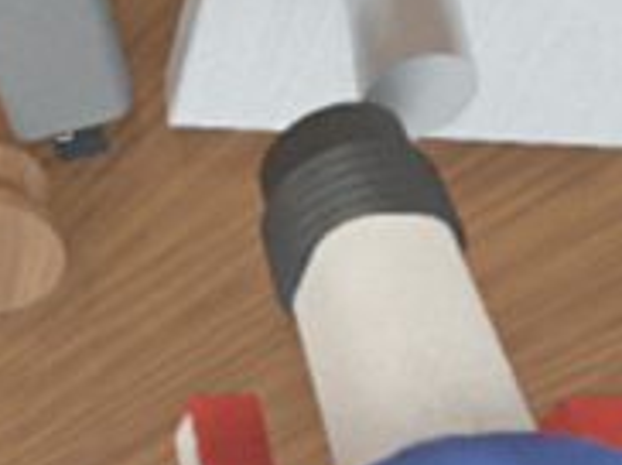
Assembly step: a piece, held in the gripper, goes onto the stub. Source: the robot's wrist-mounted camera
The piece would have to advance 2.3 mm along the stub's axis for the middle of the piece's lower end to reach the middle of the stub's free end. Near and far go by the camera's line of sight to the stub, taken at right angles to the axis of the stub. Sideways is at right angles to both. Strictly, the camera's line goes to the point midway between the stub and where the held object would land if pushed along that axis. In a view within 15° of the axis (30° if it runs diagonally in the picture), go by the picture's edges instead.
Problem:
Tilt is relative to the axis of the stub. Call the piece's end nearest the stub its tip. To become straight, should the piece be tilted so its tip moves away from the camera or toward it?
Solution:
It should be tilted so its tip moves toward the camera.
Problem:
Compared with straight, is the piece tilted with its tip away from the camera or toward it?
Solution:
It's tilted with its tip away from the camera.
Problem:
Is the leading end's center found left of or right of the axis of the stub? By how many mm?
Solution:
left, 11.2 mm
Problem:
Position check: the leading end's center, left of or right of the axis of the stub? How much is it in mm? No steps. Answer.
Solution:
left, 11.2 mm
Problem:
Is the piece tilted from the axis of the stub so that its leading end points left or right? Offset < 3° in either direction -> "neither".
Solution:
left
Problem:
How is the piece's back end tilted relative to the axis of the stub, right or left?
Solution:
right
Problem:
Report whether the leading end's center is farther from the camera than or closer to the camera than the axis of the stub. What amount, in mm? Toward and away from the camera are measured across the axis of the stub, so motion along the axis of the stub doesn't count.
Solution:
farther, 4.6 mm
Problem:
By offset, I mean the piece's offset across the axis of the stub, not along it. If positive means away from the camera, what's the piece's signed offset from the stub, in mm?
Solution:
+4.6 mm
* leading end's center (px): (330, 161)
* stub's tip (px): (417, 99)
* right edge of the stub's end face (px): (479, 82)
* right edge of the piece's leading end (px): (406, 135)
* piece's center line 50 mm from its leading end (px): (424, 437)
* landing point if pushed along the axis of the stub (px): (329, 149)
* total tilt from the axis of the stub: 10°
